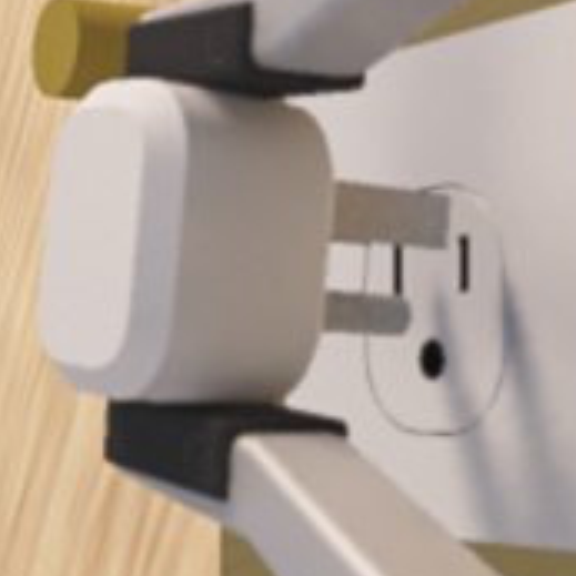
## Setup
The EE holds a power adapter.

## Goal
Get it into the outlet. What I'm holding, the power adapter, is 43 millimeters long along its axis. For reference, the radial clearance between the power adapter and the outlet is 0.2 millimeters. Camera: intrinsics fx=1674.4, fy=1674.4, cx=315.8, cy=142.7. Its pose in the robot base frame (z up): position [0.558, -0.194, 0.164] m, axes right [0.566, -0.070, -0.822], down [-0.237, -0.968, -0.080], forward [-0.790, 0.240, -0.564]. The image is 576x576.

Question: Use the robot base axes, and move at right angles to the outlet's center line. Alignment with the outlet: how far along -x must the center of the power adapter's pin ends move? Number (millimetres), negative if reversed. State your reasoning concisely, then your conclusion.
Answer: Move down in the image ≈ 5.1 mm, along [-0.19, -0.98, 0.00]
Move farther from the camera ≈ 3.0 mm, along [-0.98, 0.19, 0.00]
x: 5.1 × -0.19 + 3.0 × -0.98 = -3.9 mm
So: 3.9

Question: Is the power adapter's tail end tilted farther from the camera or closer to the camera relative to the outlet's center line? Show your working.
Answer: Leading end at (405, 265)
30 mm back along its center line: (196, 245)
If it were straight, that would be at (180, 254)
The difference has a component of 13.9 px closer to the camera
At about 4.81 px/mm, that's 13.9 / 4.81 = 2.9 mm
Its tail end leans asin(2.9 / 30) = 6° that way, so its leading end points farther from the camera
So: Closer

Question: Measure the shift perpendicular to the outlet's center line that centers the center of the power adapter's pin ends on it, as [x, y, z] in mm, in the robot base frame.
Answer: [-3.9, -4.4, 0.0]

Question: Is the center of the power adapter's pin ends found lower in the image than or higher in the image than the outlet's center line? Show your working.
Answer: Leading end at (405, 265), outlet at (431, 310)
Gap along the axis ≈ 6.5 mm
Pushed straight in, it lands at (448, 267)
Its miss has a component of 43.1 px up in the image
Scale that way ≈ 8.45 px/mm
Offset = 43.1 / 8.45 = 5.1 mm
So: Higher

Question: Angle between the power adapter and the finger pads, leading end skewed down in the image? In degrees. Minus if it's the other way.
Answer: 2

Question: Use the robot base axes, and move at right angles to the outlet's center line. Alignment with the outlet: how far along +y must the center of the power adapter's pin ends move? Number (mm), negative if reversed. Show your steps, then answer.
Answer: Move down in the image ≈ 5.1 mm, along [-0.19, -0.98, 0.00]
Move farther from the camera ≈ 3.0 mm, along [-0.98, 0.19, 0.00]
y: 5.1 × -0.98 + 3.0 × 0.19 = -4.4 mm
So: -4.4

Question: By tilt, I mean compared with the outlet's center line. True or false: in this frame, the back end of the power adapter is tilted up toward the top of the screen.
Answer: True

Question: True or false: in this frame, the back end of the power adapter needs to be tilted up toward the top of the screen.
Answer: False

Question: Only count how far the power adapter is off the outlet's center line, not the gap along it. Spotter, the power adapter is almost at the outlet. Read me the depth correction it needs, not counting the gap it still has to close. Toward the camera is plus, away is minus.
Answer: -3.0 mm

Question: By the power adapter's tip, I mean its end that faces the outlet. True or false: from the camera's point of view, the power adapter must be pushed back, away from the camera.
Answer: True

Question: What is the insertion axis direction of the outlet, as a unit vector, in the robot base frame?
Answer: [0.00, 0.00, -1.00]

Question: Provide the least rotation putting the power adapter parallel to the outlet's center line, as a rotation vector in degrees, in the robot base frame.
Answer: [1, -6, 0]

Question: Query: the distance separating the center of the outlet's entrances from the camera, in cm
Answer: 20.1 cm

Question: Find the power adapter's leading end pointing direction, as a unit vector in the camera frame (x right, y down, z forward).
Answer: [0.76, 0.12, 0.64]
